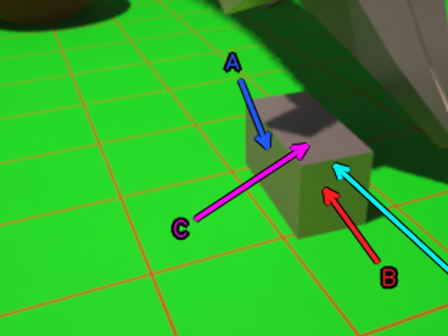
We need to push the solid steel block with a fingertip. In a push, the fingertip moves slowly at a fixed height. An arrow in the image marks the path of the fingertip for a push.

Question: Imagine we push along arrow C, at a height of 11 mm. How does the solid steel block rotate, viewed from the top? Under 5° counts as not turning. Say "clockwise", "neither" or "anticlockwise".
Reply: clockwise
